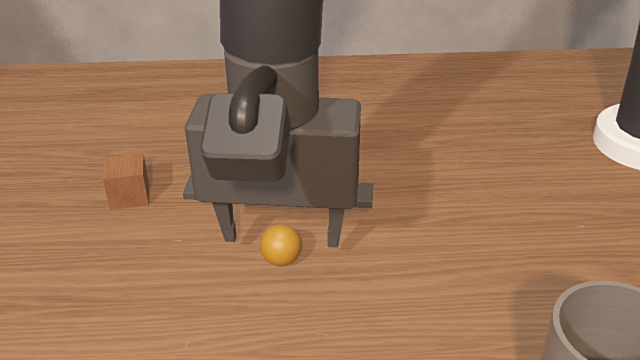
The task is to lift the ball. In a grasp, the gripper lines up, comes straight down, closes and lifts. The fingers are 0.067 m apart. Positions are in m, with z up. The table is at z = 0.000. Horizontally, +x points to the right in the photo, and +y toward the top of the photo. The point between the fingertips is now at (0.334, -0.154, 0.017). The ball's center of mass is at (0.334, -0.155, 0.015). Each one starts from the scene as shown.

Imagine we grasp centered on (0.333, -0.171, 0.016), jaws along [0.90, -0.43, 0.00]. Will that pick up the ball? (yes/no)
no

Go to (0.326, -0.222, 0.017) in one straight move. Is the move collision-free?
Yes

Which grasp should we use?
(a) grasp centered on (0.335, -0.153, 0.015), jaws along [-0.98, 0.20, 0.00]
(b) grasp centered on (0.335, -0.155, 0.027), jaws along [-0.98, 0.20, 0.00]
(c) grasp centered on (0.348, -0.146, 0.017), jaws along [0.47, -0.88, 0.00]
(a)

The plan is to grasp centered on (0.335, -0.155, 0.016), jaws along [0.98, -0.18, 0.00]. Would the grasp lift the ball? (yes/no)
yes

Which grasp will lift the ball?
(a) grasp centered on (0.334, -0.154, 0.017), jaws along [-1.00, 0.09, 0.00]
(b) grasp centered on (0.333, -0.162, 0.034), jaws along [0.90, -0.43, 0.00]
(a)
